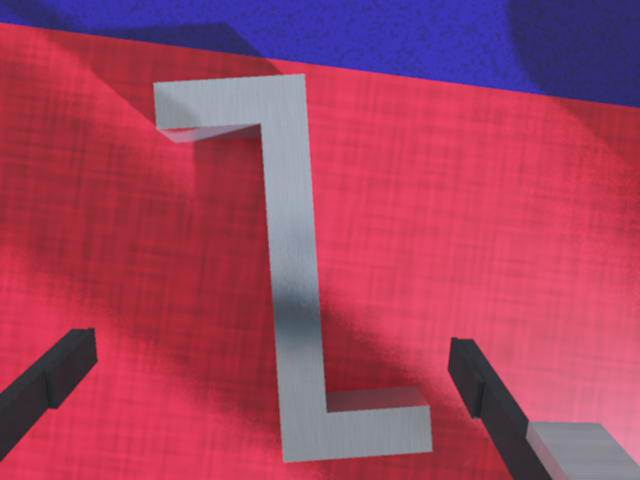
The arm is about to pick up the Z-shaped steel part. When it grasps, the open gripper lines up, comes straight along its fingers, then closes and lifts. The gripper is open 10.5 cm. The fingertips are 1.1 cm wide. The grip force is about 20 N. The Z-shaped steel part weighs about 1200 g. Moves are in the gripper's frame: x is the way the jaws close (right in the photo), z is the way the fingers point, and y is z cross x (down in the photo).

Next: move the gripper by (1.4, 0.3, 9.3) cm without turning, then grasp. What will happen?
It's held firmly, and lifts cleanly.
